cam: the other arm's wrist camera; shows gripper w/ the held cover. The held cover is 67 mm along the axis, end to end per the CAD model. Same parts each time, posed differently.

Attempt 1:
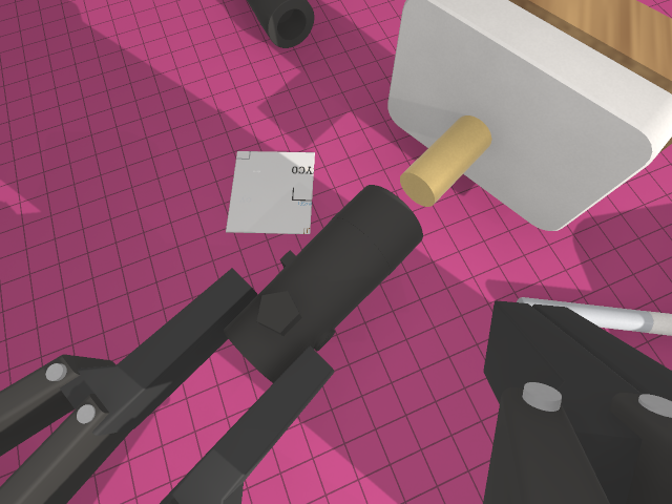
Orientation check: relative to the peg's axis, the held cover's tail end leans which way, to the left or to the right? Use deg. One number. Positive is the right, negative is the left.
0.0
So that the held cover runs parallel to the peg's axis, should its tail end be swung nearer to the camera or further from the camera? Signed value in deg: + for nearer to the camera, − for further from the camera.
0.0
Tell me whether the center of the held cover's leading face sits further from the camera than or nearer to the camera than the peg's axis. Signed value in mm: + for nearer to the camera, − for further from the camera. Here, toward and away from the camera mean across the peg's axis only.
0
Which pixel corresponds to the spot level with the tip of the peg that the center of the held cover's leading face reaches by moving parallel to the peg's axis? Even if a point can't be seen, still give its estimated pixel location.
[416, 190]

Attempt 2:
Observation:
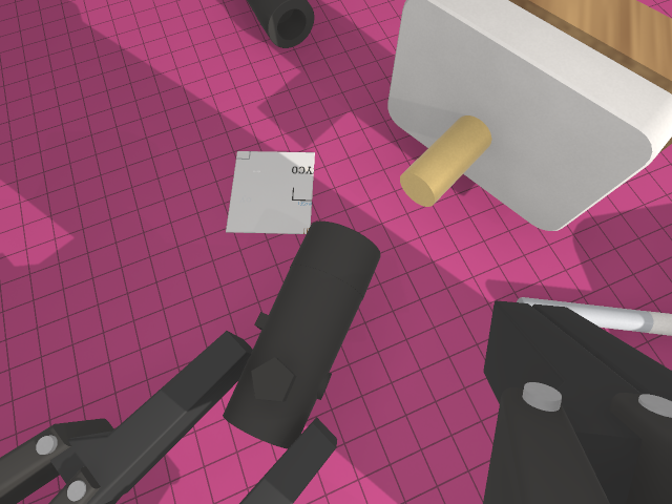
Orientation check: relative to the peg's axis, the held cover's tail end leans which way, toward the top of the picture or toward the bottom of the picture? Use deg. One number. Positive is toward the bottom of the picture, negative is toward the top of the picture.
19.6
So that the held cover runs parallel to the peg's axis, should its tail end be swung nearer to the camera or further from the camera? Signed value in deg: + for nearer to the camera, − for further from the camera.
-5.4
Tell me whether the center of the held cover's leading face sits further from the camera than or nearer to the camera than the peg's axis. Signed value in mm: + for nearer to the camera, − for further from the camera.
-6
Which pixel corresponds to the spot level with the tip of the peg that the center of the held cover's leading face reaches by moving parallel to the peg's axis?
[401, 186]

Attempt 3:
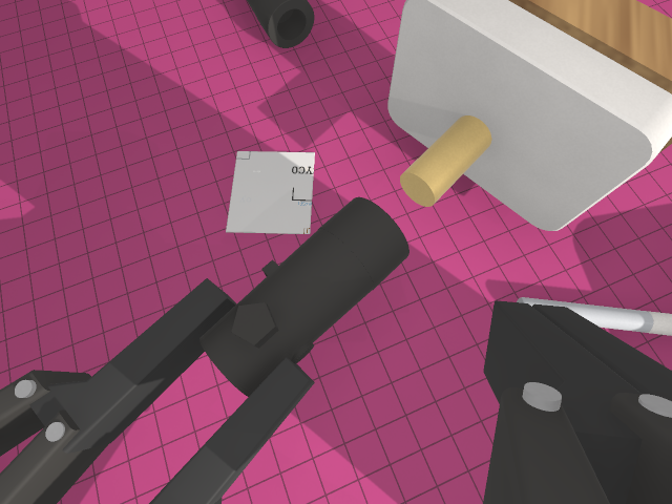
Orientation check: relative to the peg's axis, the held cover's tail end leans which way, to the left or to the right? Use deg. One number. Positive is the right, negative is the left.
-2.9
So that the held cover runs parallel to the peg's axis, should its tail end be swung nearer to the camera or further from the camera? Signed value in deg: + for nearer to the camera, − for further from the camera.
-0.3
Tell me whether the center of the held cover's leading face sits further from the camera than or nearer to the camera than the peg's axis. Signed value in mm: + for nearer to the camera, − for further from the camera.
1
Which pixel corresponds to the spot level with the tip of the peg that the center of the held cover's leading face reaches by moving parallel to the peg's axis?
[417, 190]
